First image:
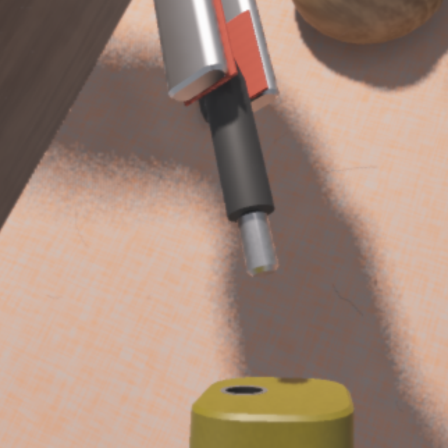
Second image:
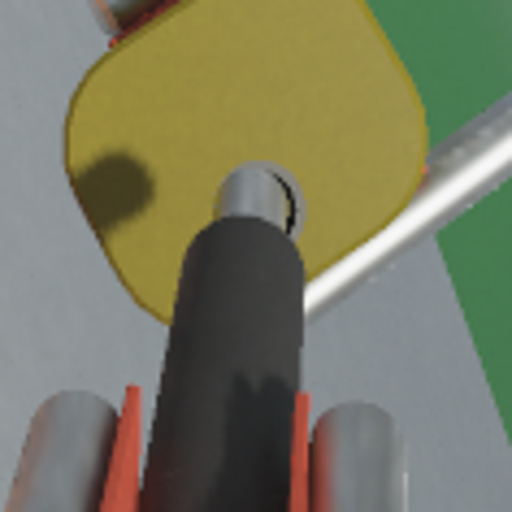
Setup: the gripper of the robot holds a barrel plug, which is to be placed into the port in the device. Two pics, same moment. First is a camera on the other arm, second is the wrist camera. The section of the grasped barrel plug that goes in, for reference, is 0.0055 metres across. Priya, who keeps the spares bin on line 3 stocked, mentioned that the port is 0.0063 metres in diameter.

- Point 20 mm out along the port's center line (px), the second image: [250, 252]
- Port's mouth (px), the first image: [244, 390]
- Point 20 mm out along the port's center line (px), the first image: [248, 268]
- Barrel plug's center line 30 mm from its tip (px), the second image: [222, 451]
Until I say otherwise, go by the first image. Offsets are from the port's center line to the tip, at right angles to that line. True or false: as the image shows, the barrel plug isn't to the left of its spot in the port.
True
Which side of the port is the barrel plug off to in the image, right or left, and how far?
Right, 2.7 mm
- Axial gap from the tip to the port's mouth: 19.1 mm
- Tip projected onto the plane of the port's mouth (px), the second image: [260, 166]
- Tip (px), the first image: [264, 273]
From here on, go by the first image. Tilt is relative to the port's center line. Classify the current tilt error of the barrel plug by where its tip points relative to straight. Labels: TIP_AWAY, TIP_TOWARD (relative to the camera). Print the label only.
TIP_TOWARD
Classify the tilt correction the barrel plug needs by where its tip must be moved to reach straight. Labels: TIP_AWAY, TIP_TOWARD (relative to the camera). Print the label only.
TIP_AWAY
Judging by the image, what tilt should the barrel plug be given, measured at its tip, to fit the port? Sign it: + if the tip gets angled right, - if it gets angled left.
-13°
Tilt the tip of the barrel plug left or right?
Left
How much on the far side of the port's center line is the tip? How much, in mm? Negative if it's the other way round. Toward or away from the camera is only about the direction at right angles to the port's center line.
-2.1
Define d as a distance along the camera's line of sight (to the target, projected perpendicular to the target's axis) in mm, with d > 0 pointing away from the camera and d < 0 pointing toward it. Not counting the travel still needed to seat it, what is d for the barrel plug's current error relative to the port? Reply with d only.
-2.1
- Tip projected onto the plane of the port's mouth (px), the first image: [260, 392]
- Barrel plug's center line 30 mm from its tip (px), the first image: [231, 120]
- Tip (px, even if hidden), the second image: [251, 200]
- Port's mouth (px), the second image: [259, 210]
